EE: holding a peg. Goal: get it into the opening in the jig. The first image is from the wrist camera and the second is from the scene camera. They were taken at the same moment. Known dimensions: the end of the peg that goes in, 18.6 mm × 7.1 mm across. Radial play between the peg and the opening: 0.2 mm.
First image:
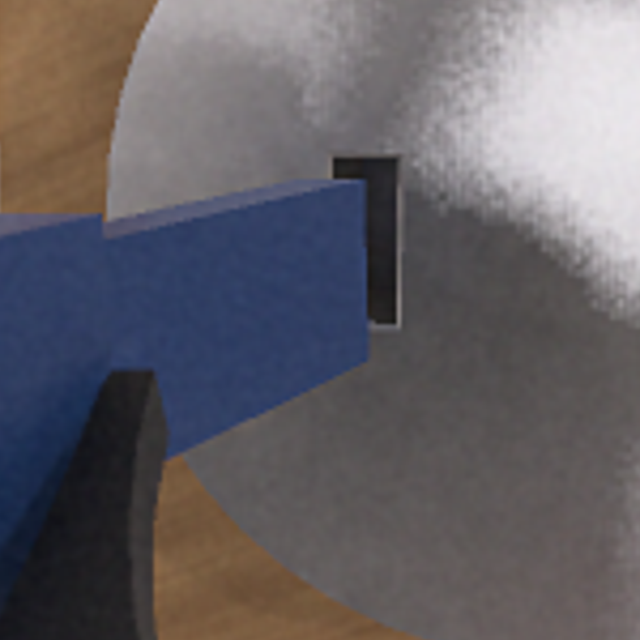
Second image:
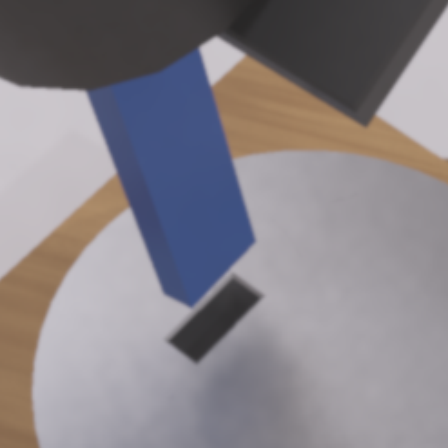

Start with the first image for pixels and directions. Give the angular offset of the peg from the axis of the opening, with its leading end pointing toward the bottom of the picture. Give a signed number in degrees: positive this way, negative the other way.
1
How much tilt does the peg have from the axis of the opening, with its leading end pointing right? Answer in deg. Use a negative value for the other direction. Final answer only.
15
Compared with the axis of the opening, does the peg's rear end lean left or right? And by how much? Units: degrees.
15° left
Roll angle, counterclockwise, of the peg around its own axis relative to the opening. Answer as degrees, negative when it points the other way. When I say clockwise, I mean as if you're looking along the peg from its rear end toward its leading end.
2
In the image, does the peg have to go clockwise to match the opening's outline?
Yes.
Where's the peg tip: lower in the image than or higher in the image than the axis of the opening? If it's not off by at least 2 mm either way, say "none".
none
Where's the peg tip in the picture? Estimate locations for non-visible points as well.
x=338, y=268
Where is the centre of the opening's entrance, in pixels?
x=364, y=241
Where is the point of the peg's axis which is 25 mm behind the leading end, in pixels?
x=220, y=309
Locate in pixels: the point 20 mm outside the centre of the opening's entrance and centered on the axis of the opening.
x=333, y=271
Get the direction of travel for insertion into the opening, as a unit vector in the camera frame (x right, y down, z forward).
[-0.01, -0.24, 0.97]
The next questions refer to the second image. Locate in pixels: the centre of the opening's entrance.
x=214, y=317
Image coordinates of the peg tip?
x=211, y=270
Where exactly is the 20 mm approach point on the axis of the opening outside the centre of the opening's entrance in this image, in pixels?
x=210, y=262
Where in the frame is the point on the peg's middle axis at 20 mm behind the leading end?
x=185, y=193
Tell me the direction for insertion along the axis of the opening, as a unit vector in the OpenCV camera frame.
[0.00, 0.45, 0.89]
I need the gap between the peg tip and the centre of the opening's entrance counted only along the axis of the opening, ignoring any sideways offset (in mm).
17.3
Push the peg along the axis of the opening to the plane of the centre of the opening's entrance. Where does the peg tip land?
x=214, y=317
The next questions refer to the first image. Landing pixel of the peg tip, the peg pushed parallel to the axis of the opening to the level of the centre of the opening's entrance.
x=364, y=242
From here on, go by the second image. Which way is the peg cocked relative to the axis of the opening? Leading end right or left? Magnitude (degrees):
10° right
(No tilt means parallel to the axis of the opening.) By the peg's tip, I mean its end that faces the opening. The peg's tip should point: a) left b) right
a
